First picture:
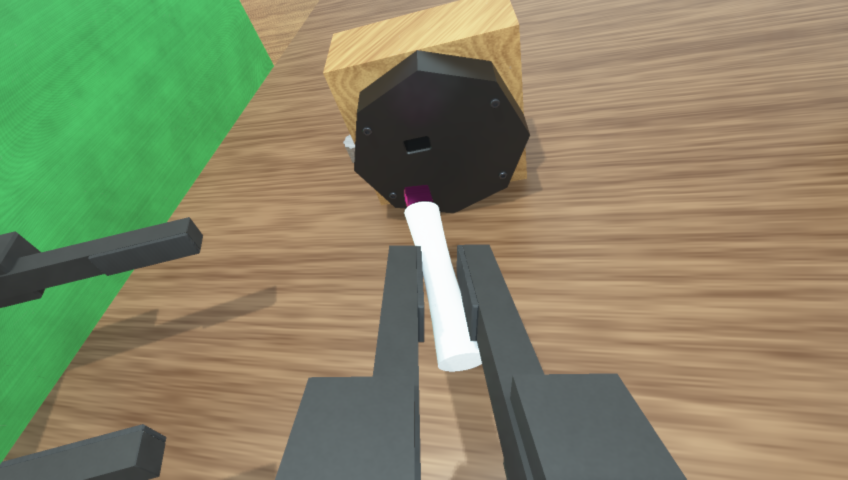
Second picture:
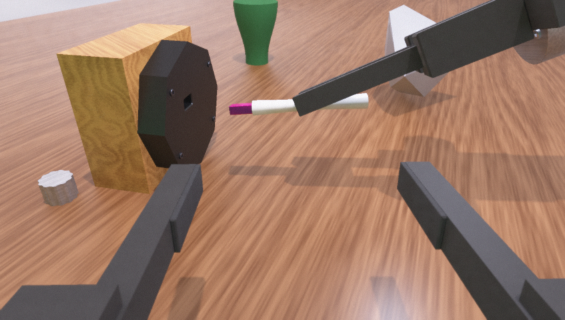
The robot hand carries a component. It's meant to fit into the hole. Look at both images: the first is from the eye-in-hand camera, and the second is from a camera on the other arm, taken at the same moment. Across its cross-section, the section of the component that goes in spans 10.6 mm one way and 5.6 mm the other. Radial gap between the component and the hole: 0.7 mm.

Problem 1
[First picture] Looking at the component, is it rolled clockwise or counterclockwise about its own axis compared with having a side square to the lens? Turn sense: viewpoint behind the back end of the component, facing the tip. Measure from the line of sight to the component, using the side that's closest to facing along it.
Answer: Clockwise
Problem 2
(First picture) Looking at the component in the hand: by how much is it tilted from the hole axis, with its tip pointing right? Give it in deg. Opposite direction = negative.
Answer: -8.5
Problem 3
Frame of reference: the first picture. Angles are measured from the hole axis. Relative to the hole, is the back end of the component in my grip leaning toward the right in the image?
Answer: Yes
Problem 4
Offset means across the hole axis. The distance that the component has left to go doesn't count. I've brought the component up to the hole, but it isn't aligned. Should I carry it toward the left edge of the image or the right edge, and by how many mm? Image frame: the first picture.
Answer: The right edge, 1 mm
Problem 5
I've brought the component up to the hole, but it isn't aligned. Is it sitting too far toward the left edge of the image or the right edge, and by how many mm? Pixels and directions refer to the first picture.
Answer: The left edge, 1 mm
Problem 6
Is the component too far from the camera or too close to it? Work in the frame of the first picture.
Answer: Too far from the camera, by 2 mm.
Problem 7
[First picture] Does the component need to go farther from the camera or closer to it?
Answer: Closer to the camera, by 2 mm.
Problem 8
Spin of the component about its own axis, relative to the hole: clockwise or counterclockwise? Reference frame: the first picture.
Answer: Clockwise
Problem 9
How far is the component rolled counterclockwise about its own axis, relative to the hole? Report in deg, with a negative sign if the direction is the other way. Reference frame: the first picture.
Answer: -13.6
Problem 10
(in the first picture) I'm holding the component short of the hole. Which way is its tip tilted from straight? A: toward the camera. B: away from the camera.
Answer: B
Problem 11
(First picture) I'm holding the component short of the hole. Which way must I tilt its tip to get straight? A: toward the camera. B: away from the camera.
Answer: A
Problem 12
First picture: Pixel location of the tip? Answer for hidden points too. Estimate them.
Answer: x=416, y=190
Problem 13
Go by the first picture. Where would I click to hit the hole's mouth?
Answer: x=417, y=145
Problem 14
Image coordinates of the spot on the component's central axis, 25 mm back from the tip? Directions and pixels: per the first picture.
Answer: x=426, y=227
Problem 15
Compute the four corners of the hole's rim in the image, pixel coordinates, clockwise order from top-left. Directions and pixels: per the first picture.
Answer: x=403, y=141, x=428, y=136, x=431, y=148, x=407, y=153
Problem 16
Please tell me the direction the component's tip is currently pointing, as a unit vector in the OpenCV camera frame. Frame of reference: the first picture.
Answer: [-0.16, -0.67, 0.72]
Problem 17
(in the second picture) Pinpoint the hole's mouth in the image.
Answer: x=188, y=101
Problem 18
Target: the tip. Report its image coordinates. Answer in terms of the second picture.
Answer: x=230, y=109
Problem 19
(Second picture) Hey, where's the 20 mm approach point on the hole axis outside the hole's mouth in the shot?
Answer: x=217, y=104
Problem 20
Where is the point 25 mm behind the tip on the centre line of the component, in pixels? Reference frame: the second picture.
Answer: x=269, y=107
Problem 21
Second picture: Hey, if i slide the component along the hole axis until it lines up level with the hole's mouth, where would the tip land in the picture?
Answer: x=187, y=105
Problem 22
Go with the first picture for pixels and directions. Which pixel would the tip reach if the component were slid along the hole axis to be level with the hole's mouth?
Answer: x=415, y=148
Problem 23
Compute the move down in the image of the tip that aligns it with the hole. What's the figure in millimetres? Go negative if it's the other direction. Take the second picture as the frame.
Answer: -2
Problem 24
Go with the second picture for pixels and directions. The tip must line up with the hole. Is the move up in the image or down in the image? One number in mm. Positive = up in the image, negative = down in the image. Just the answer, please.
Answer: 2
